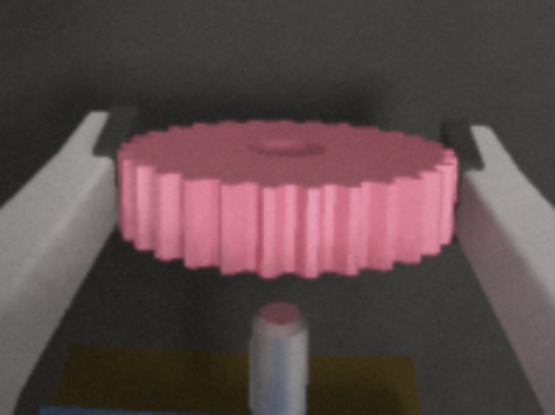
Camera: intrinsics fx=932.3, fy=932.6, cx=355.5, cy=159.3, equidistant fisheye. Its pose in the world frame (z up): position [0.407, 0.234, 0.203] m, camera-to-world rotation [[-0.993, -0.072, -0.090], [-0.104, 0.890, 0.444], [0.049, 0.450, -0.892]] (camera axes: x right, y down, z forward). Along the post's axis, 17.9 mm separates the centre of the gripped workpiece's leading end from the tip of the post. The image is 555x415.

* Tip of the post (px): (280, 313)
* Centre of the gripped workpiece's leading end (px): (286, 222)
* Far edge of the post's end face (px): (280, 302)
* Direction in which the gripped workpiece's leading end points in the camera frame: [-0.04, 0.98, 0.21]
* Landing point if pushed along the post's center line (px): (283, 311)
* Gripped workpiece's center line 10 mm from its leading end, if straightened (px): (288, 168)
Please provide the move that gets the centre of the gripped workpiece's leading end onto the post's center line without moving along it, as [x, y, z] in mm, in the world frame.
[0.5, 0.0, 0.7]
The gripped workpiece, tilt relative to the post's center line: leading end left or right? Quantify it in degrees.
Right, 1°
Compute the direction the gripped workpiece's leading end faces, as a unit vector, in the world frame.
[-0.05, 0.97, 0.25]
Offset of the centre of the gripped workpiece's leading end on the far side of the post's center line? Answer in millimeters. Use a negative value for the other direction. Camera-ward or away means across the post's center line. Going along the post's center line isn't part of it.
+0.7
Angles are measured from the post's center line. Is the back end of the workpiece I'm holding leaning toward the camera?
No.
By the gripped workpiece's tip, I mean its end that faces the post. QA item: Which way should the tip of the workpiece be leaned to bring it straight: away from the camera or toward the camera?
The tip should be leaned 15° away from the camera.
